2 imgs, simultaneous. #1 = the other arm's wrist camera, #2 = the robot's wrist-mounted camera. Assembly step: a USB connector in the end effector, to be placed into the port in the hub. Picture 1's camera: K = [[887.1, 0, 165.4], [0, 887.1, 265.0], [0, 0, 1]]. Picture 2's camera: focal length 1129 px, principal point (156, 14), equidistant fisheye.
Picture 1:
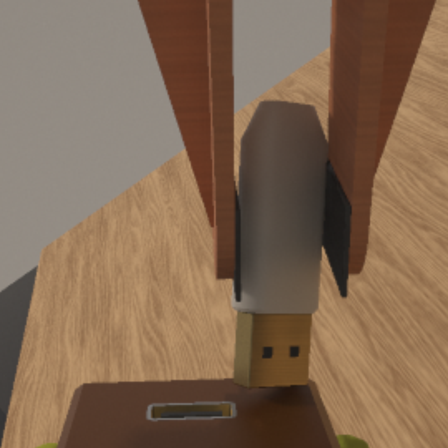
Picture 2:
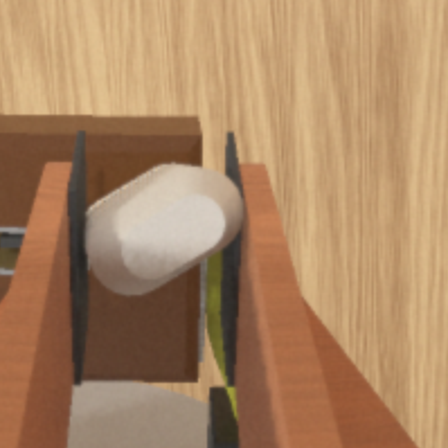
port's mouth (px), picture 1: (191, 411)
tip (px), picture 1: (270, 384)
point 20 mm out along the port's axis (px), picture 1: (187, 287)
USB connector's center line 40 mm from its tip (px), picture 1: (285, 136)
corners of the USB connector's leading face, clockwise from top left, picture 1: (232, 383), (291, 380), (308, 385), (248, 389)
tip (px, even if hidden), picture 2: (135, 208)
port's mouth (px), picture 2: (35, 251)
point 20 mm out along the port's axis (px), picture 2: (17, 302)
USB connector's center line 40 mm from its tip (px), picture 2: (167, 232)
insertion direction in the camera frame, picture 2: [0.00, -0.08, 1.00]
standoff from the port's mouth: 1.4 mm
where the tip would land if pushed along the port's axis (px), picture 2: (135, 205)
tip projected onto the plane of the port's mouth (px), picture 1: (270, 393)

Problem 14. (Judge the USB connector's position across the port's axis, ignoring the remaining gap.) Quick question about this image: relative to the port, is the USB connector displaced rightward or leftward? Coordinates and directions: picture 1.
It's displaced rightward.

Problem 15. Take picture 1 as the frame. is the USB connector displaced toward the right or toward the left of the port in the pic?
toward the right

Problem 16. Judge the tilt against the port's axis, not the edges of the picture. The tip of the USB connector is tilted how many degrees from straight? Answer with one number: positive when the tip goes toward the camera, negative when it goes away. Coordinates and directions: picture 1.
+12°

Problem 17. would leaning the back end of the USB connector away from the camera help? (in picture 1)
no

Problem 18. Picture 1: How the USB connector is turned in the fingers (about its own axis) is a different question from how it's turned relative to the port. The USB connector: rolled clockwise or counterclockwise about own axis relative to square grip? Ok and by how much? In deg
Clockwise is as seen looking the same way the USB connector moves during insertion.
counterclockwise, 31°

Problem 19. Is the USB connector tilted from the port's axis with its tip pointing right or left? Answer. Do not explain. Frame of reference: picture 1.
left

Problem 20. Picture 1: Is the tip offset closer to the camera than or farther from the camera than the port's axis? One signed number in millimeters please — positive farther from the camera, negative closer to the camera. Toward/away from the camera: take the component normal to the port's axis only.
6.9

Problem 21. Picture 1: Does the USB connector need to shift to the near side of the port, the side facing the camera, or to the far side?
near

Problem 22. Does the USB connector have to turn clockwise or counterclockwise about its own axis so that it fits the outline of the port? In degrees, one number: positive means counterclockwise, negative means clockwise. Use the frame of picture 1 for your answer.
-30

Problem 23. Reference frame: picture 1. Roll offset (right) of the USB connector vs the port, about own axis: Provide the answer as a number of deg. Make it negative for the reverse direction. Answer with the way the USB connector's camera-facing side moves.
30

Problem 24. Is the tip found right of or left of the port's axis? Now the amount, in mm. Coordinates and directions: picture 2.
right, 11.2 mm

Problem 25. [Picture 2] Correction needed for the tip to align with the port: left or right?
left

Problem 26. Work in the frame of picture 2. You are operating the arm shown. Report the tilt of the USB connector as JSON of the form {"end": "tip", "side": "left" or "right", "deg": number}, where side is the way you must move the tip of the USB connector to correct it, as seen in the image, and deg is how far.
{"end": "tip", "side": "right", "deg": 3}

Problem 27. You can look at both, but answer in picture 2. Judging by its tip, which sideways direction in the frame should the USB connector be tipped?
Right
